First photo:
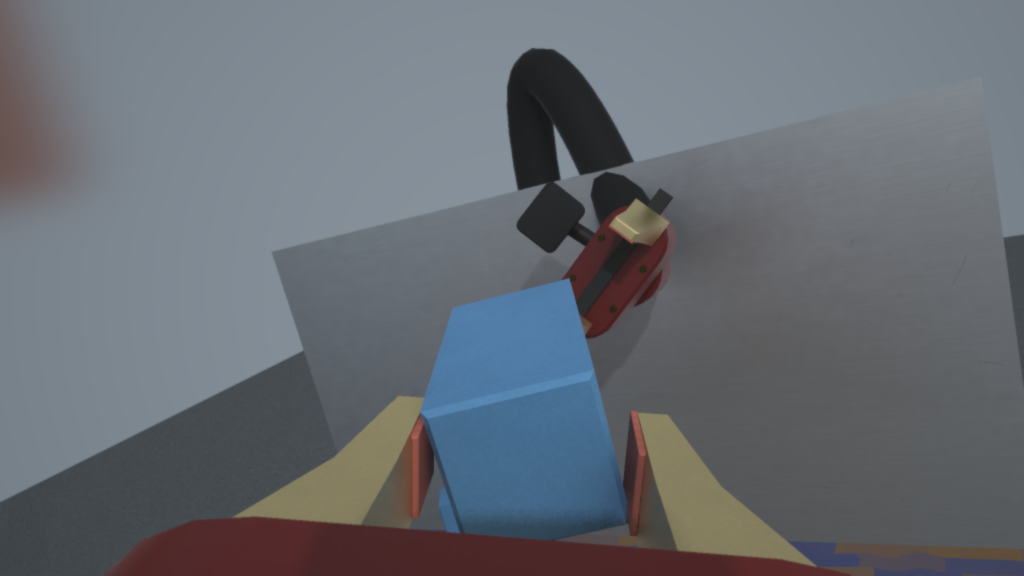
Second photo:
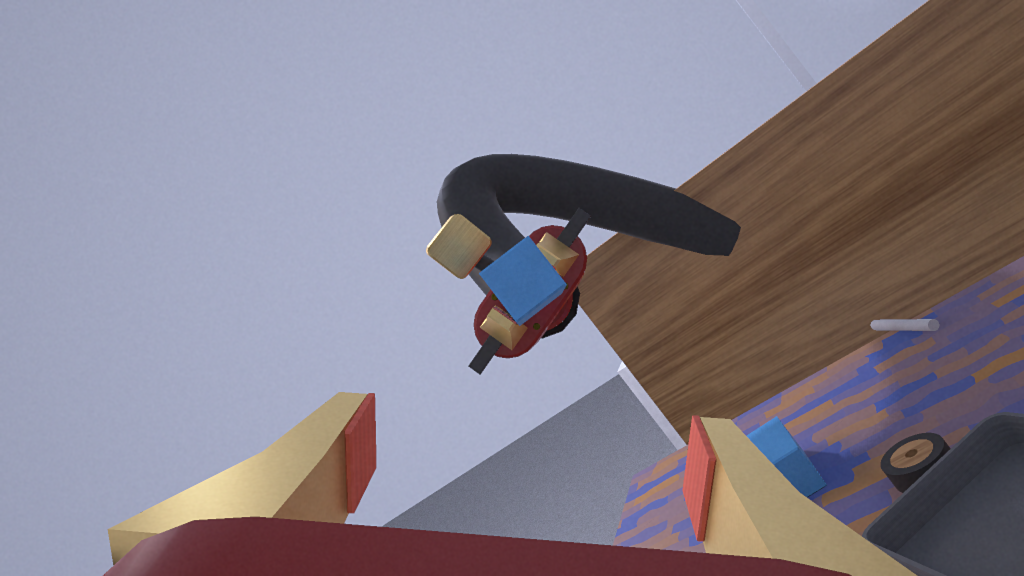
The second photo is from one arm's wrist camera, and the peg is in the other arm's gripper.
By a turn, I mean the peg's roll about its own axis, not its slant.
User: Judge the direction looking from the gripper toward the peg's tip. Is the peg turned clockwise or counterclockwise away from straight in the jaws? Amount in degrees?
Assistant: counterclockwise, 17°
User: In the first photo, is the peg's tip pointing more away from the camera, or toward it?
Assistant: away
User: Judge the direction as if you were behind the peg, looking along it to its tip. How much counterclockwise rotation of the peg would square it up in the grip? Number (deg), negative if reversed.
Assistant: -17
